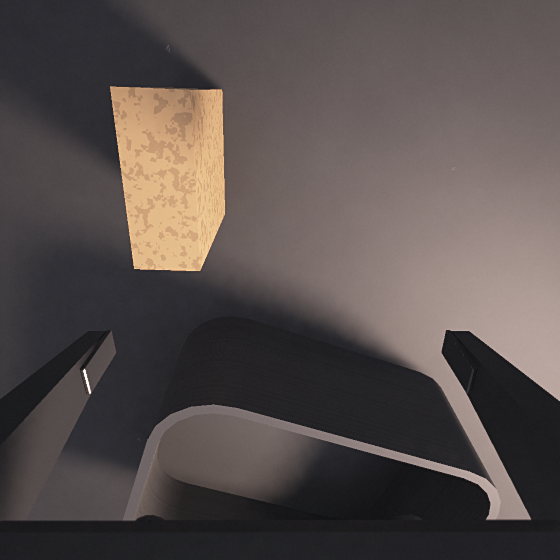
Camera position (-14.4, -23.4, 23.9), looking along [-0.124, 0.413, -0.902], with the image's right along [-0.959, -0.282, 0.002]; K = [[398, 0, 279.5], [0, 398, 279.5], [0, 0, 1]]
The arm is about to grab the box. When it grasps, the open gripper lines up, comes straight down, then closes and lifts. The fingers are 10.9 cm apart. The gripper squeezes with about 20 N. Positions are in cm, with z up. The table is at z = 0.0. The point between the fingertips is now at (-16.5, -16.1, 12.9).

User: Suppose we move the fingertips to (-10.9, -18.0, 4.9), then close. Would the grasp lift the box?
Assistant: Yes

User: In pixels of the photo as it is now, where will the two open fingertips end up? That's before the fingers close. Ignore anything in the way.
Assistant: (61, 187) and (291, 187)

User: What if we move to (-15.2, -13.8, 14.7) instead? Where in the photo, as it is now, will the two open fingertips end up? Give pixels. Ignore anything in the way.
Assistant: (40, 426) and (392, 426)

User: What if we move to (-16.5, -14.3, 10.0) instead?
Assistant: (135, 336) and (397, 336)
